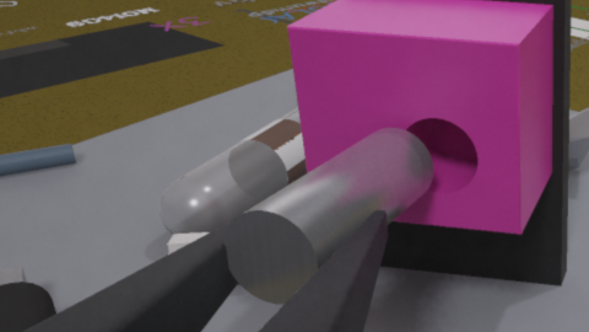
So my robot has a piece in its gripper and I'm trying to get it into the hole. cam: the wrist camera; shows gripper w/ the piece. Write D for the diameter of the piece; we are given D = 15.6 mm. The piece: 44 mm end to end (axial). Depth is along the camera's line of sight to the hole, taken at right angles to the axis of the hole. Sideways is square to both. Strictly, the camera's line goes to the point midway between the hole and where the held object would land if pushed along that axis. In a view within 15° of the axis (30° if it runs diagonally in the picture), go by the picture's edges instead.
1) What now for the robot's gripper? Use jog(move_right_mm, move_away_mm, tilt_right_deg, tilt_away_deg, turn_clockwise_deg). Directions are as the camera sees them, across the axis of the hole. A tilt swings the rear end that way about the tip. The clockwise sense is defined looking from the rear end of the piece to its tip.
jog(5.0, -6.1, 6, 1, 0)
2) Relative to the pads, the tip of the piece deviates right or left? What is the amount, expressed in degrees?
Right, 5°
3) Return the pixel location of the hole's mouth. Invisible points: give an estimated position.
[438, 156]
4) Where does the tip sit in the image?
[396, 165]
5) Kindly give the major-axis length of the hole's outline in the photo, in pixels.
83 px
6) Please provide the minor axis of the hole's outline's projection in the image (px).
70 px
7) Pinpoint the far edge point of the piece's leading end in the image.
[375, 190]
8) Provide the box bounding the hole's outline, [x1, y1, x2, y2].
[399, 118, 477, 193]
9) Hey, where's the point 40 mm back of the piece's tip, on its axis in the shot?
[284, 247]
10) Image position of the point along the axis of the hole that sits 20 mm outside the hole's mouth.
[401, 200]
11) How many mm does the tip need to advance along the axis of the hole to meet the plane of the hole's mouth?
2.8 mm
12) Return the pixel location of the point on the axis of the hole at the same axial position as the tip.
[433, 161]
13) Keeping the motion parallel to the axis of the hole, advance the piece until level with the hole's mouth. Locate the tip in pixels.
[401, 159]
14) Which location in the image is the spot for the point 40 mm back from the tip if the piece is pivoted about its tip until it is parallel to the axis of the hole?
[301, 268]
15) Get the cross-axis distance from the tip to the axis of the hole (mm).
7.9 mm
